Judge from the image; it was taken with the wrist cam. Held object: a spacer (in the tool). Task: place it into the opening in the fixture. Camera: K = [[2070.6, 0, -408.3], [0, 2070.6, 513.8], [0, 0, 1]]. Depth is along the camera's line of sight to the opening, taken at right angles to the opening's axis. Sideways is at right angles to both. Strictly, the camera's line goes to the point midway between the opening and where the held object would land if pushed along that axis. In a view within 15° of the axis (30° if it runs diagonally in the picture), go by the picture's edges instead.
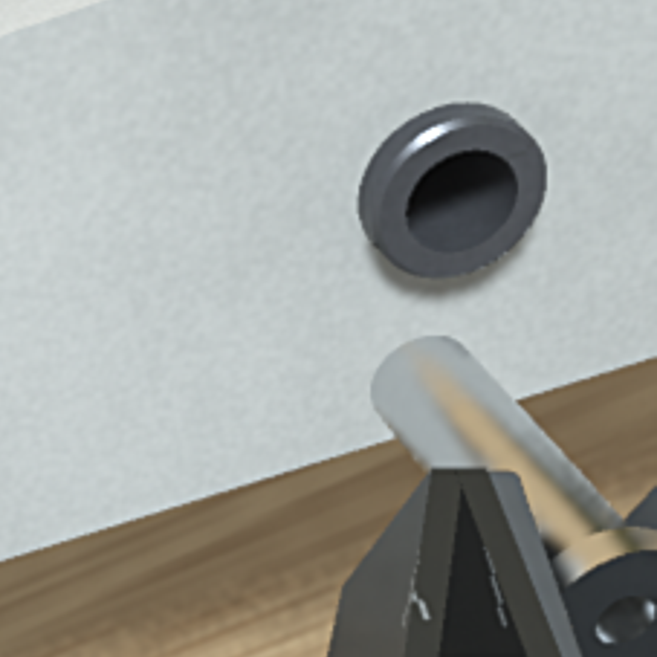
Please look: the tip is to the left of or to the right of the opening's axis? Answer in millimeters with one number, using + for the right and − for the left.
-9
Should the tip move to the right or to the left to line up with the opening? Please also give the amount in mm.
Right, 9 mm
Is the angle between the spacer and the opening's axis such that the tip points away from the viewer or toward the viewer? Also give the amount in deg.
Toward, 1 degree
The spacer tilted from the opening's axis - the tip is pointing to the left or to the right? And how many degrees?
Left, 1 degree
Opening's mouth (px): (461, 202)
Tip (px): (421, 381)
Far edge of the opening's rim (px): (491, 236)
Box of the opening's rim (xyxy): [405, 149, 517, 252]
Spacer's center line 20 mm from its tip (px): (584, 571)
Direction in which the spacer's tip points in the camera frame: [-0.08, -0.54, 0.84]
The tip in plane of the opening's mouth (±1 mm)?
No
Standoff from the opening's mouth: 16 mm
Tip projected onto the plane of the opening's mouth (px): (324, 261)
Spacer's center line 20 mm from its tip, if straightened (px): (576, 570)
